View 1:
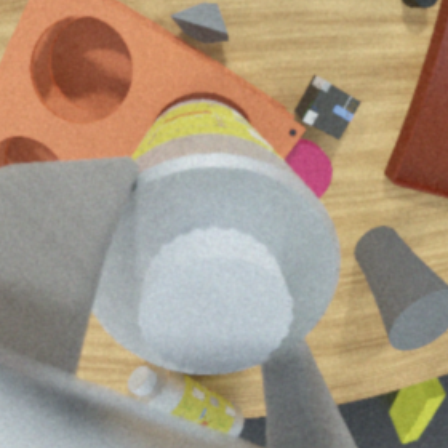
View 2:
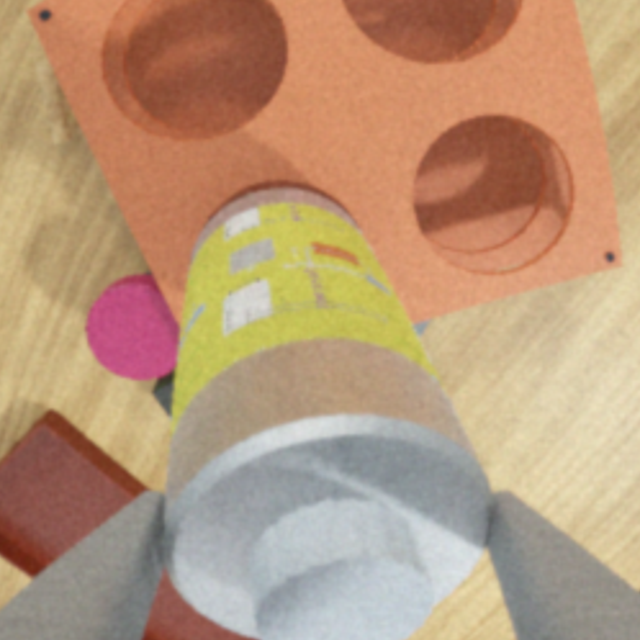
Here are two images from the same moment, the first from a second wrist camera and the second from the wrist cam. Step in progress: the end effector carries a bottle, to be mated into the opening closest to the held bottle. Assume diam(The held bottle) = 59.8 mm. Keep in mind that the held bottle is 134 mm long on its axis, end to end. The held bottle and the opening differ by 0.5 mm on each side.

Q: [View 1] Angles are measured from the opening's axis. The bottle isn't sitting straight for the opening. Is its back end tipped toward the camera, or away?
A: Toward
